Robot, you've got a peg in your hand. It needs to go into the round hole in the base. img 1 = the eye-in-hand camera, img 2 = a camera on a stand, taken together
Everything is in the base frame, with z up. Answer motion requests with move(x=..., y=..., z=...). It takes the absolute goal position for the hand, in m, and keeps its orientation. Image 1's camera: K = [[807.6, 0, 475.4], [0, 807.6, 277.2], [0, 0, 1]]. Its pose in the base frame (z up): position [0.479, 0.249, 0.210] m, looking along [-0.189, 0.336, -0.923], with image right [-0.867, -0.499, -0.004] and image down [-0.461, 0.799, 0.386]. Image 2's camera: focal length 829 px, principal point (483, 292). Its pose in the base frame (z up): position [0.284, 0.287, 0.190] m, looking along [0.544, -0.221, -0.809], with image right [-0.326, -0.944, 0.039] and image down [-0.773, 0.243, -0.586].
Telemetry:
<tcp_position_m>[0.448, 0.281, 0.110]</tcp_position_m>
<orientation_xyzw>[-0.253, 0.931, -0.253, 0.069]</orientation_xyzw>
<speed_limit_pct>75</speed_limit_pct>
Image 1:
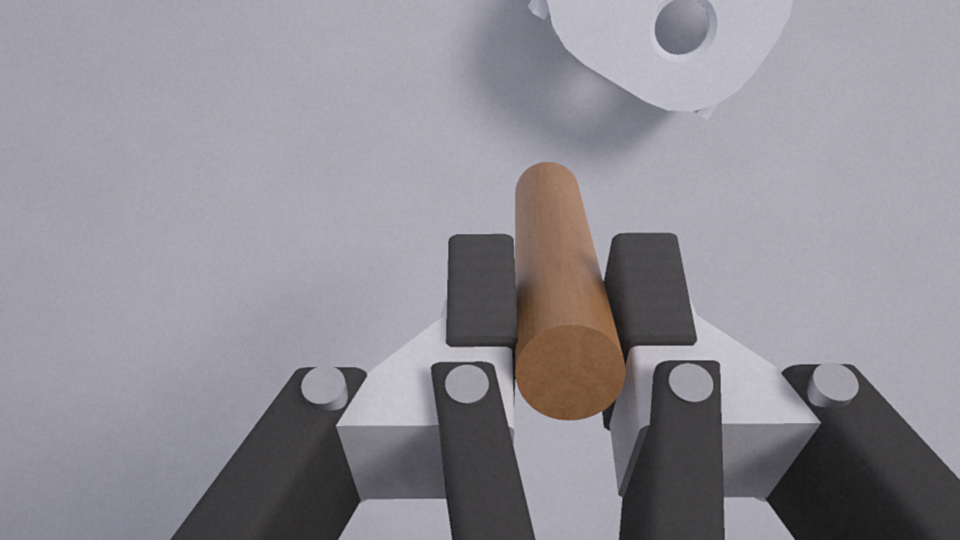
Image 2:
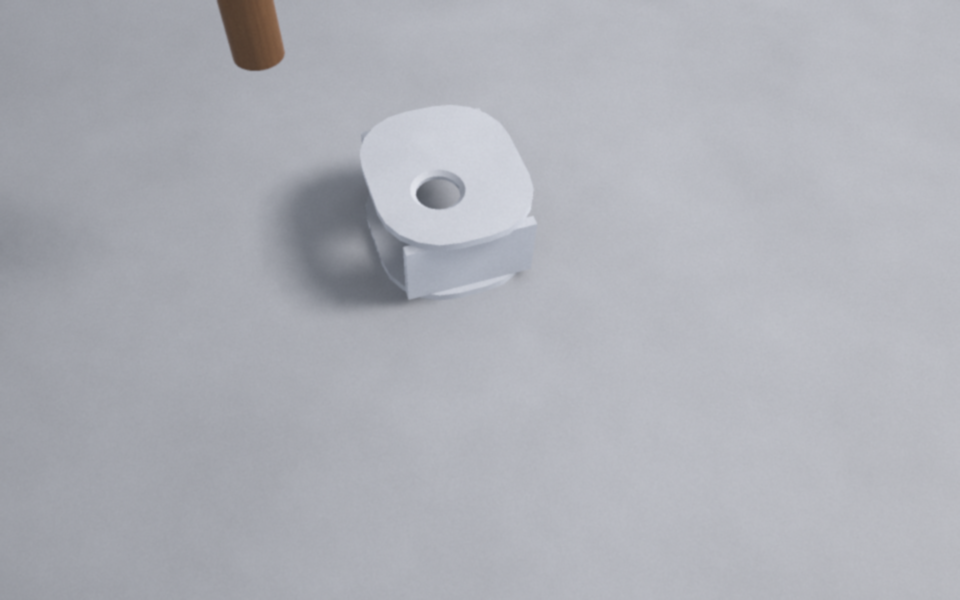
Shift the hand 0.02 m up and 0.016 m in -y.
move(x=0.448, y=0.265, z=0.130)
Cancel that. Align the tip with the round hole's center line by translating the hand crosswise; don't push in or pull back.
move(x=0.433, y=0.243, z=0.110)
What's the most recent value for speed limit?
75%
